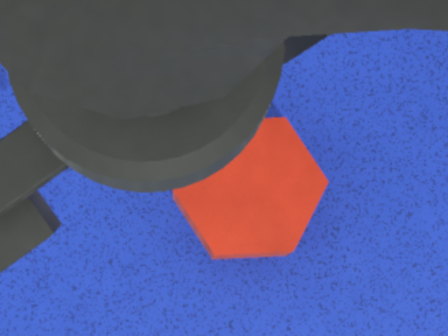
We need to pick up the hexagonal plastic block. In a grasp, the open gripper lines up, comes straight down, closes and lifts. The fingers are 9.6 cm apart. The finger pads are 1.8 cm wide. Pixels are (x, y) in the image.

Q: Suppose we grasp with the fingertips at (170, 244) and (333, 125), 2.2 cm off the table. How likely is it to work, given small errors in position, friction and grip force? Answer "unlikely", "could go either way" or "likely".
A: likely
